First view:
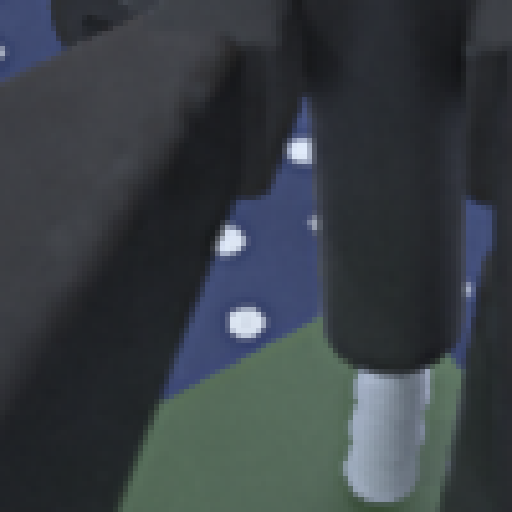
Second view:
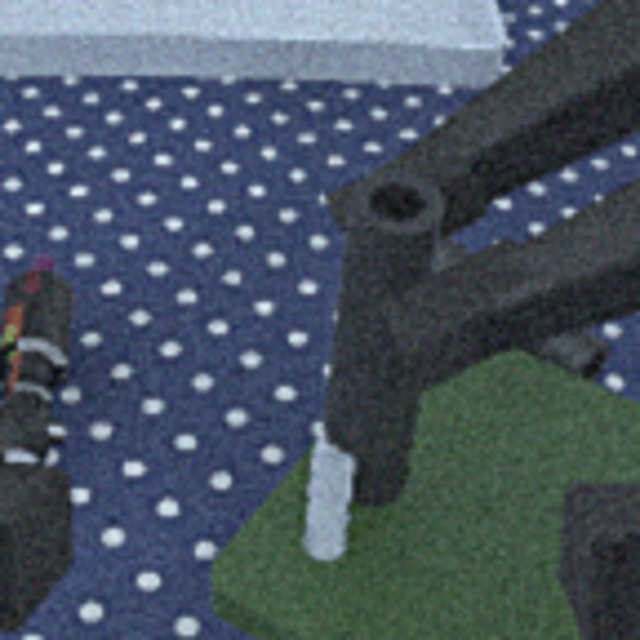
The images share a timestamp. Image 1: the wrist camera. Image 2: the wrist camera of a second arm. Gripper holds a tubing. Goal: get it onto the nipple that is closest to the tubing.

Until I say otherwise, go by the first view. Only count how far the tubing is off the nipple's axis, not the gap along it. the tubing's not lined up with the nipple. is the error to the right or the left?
to the left

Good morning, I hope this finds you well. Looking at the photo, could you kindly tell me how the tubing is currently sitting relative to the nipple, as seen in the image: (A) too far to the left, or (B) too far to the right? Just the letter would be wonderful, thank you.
A

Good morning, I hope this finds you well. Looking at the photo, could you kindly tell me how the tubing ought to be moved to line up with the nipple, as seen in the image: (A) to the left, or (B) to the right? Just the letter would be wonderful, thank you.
B

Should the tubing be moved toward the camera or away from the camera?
away from the camera

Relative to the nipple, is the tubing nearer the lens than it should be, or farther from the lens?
Nearer

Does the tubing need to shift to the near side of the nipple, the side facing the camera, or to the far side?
far

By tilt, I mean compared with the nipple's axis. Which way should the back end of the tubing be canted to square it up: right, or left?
It should be canted right.

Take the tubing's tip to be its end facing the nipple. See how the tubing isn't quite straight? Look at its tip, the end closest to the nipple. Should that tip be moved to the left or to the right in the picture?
Left

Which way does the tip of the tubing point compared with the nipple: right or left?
Right
